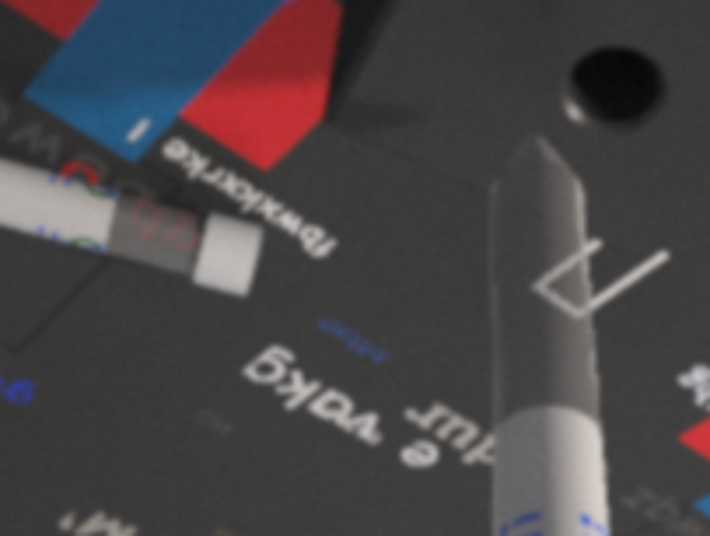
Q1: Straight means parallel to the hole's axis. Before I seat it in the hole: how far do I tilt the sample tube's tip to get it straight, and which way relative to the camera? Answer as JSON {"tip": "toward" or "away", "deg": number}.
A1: {"tip": "toward", "deg": 2}
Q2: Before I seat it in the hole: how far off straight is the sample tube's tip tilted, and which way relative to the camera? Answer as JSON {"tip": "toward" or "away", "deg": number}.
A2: {"tip": "away", "deg": 2}
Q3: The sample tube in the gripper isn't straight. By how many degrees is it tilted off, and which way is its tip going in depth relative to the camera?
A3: 2°, tip away from the camera
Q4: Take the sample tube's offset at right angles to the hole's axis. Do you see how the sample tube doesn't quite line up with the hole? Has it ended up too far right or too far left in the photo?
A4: It's ended up too far left.
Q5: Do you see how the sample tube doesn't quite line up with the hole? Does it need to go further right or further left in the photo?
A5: It needs to go further right.
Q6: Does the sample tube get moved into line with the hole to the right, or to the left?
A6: right
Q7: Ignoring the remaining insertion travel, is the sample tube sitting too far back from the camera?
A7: Yes.
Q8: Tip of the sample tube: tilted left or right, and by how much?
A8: Left by 3°
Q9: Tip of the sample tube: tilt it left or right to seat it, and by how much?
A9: Right by 3°
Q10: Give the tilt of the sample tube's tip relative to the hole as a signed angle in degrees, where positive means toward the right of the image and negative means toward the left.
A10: -3°
